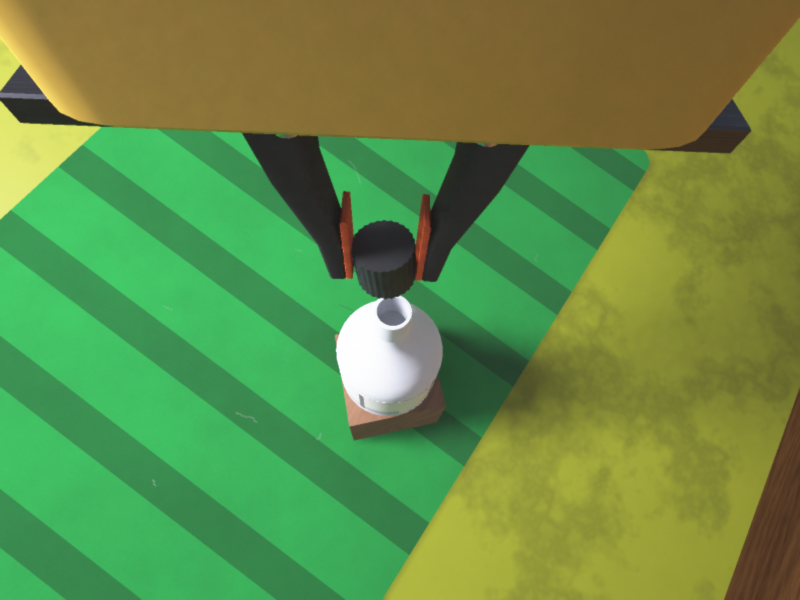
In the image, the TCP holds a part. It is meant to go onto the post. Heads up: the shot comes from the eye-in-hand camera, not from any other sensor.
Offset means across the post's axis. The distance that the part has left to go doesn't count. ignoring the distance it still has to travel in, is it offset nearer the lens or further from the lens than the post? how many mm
further from the lens, 5.0 mm

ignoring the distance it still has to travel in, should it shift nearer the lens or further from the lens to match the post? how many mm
nearer the lens, 5.0 mm

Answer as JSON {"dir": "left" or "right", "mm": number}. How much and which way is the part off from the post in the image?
{"dir": "left", "mm": 2.8}

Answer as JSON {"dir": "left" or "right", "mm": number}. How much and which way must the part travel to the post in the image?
{"dir": "right", "mm": 2.8}

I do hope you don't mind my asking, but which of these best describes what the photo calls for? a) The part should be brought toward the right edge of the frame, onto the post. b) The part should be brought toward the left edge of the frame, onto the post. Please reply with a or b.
a

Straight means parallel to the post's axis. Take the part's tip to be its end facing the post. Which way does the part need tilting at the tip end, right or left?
Left

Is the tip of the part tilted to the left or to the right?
The tip is tilted to the right.
